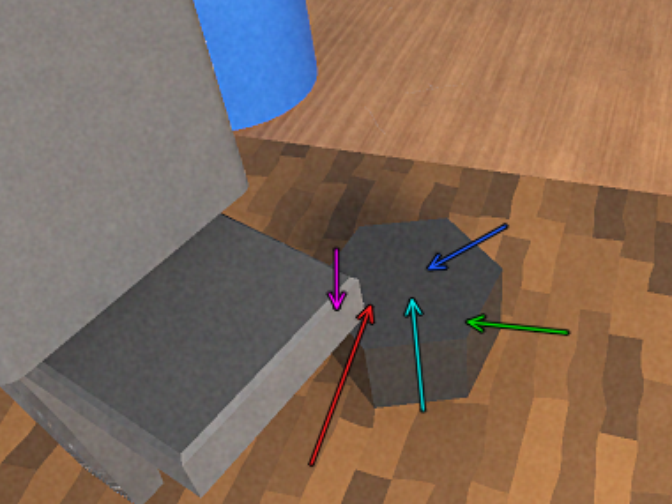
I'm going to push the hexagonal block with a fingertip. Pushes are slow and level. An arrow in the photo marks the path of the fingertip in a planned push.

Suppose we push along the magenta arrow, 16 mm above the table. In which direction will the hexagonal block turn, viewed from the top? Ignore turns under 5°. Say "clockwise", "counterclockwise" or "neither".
counterclockwise
